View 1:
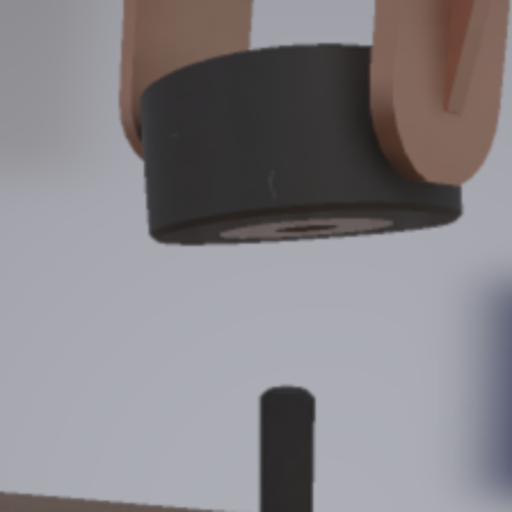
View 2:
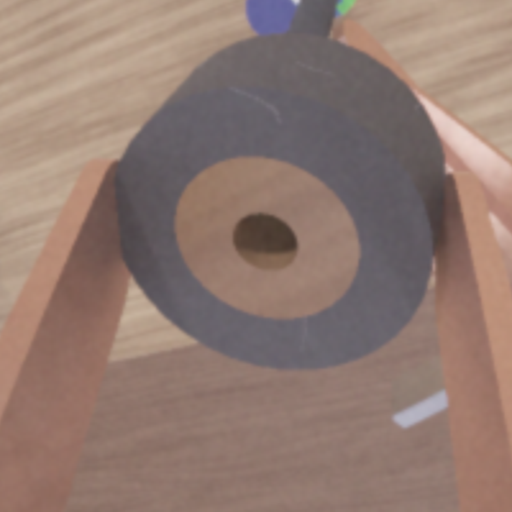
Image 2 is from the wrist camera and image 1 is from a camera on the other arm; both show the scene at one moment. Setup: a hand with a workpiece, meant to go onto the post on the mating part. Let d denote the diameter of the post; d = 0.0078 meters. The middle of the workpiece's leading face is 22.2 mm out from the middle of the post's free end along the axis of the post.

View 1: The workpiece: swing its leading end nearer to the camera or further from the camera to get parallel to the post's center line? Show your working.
If it were straight, the workpiece would be seen about 90° from end-on
It's seen about 95° from end-on
Its rear end leans 95 - 90 = 5° further from the camera, so its leading end points nearer to the camera
So: further
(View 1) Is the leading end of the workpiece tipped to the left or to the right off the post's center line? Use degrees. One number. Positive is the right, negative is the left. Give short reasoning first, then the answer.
Leading end at (306, 228)
10 mm back along its center line: (301, 153)
If it were straight, that would be at (307, 152)
The difference has a component of 6.8 px to the left
At about 7.96 px/mm, that's 6.8 / 7.96 = 0.9 mm
Its rear end leans asin(0.9 / 10) = 5° that way, so its leading end points to the right
So: 5
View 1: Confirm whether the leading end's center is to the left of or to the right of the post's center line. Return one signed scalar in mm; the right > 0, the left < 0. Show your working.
Leading end at (306, 228), post at (287, 390)
Gap along the axis ≈ 22.2 mm
Pushed straight on, it lands at (303, 396)
Its miss has a component of 16.4 px to the right
Scale that way ≈ 7.43 px/mm
Offset = 16.4 / 7.43 = 2.2 mm
So: 2.2
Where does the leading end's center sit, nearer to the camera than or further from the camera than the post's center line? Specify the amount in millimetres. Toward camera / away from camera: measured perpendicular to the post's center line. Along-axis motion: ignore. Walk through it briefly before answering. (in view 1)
View 1: leading end at (306, 228), post at (287, 390)
View 2: leading end at (301, 169), post at (290, 91)
Let g be the gap along the axis, d the offset away from view 1's camera, and s the offset to the right in view 1
s ≈ 2.2 mm
In view 1 it looks 20.9 mm out along the axis: 0.98 g + 0.2 d = 20.9
In view 2 it looks 4.6 mm across the axis (right is positive): -0.85 d + 0.53 s = 4.6
Solving: g = 22.2 mm, d = -4.0 mm
So: 4.0 mm nearer
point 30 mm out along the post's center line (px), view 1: (290, 171)
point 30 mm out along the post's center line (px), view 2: (260, 186)
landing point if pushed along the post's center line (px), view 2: (317, 101)
